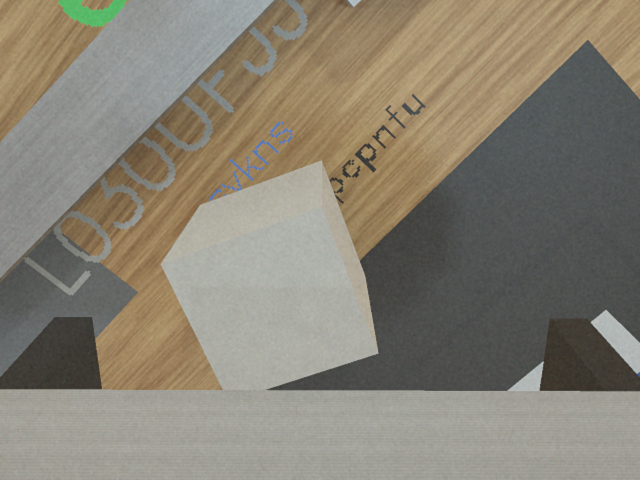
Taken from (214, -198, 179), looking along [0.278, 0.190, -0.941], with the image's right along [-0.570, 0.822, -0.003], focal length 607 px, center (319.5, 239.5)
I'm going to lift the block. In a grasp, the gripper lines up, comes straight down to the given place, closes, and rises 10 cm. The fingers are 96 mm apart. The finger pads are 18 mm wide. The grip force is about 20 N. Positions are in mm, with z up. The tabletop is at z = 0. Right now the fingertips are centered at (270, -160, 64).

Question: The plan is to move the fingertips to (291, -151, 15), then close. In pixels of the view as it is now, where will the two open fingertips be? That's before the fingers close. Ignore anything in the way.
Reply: (146, 334) and (462, 335)

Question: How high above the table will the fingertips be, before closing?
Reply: 15 mm

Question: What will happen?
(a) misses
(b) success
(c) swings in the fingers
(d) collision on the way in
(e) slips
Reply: e

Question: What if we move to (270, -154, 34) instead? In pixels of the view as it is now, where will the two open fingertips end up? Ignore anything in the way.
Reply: (157, 305) and (520, 306)

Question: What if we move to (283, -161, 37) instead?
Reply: (106, 334) and (469, 335)

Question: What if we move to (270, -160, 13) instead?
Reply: (157, 264) and (482, 265)

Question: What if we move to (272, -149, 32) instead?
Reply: (171, 319) and (526, 320)
